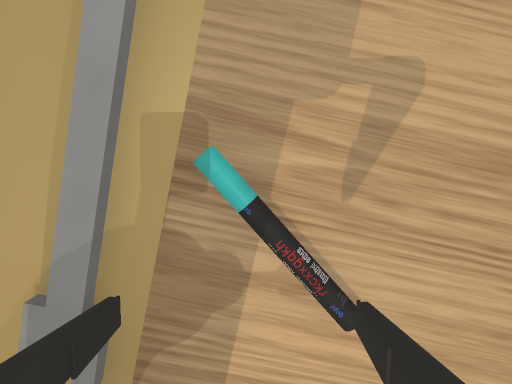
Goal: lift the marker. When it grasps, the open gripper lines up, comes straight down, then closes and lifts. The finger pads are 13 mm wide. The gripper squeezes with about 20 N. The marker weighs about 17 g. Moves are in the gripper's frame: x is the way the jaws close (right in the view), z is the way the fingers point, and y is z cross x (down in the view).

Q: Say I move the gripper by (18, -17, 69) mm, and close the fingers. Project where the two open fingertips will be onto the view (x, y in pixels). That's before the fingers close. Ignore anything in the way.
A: (196, 234) and (354, 236)

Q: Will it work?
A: Yes.
